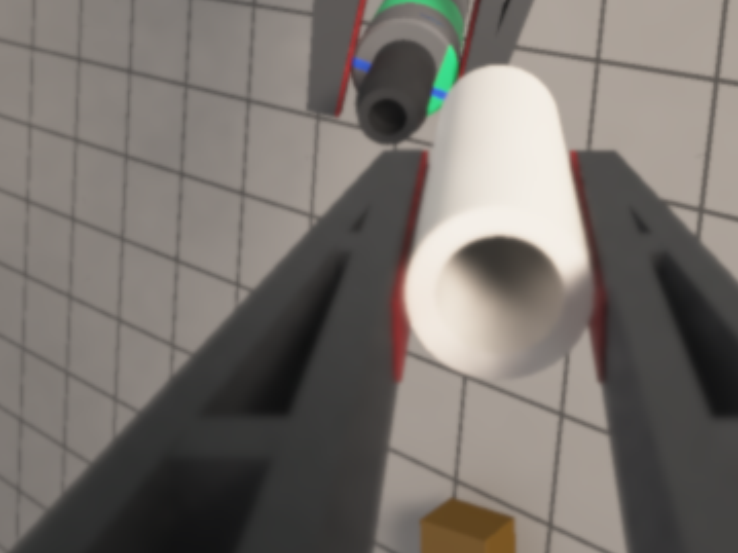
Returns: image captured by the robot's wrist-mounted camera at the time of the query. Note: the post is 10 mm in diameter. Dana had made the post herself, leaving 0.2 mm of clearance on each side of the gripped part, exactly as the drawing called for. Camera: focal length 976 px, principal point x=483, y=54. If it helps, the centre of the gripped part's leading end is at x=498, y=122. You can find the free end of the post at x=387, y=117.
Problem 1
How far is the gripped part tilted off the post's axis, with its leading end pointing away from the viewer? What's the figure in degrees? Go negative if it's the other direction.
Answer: 1
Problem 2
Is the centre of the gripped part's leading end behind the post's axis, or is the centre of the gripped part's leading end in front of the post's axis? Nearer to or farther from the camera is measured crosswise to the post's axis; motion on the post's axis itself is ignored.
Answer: in front
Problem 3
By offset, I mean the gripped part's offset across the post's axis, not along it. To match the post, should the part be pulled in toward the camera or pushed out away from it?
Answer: Pushed out
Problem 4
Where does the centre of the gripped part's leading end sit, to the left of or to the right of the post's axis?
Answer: right
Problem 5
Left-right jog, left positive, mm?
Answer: 14.2 mm
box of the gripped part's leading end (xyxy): [439, 65, 557, 178]
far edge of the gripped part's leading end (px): x=488, y=177
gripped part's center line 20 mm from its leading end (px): x=499, y=177
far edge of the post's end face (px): x=382, y=144
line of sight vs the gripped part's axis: 17°
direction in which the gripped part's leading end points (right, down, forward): [0.01, -0.22, 0.97]
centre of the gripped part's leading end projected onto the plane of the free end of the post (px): x=498, y=117
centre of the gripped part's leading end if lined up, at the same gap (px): x=385, y=122
